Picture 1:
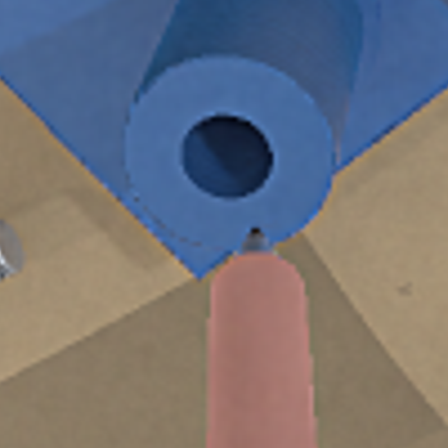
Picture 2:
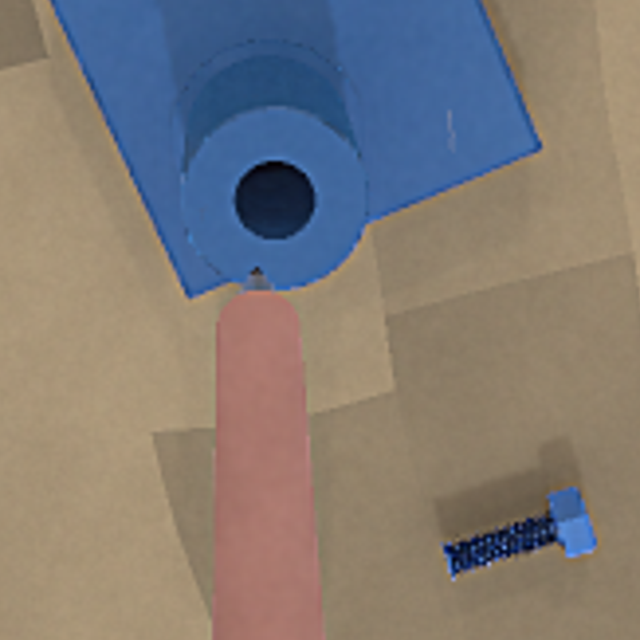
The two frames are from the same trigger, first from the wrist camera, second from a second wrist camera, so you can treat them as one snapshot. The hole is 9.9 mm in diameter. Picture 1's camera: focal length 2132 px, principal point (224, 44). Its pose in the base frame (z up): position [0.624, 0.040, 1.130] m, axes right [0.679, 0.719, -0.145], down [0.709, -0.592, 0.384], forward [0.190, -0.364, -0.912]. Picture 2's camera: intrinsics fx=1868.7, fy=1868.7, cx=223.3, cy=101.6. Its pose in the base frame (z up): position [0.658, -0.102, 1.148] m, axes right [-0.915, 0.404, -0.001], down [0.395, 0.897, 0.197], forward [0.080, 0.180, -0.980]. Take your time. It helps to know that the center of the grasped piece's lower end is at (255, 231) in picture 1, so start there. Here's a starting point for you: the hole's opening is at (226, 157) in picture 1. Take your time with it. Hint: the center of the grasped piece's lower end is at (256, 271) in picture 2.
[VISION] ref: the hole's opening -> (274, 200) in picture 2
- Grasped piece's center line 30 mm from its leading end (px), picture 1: (260, 379)
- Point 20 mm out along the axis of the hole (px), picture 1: (196, 246)
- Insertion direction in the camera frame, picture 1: [0.15, -0.38, 0.91]
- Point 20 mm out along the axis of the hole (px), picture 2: (279, 245)
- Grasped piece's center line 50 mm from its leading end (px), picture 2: (264, 513)
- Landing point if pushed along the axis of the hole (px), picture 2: (254, 236)
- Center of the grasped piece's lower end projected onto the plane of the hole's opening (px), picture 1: (274, 166)

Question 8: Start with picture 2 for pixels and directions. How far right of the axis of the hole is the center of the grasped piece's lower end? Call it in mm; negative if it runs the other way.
-2.4

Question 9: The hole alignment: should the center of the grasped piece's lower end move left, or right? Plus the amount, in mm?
Right, 2.4 mm

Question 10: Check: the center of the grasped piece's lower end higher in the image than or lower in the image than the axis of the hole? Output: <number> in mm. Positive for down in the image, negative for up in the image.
4.5

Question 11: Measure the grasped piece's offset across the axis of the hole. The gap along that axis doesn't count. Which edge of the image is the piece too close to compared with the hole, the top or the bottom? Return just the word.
bottom

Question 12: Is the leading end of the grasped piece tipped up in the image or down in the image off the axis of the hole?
Up

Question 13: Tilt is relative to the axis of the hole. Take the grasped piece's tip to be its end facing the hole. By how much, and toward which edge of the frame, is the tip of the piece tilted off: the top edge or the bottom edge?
9° toward the top edge

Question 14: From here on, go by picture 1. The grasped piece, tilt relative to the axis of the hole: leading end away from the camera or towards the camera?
Away
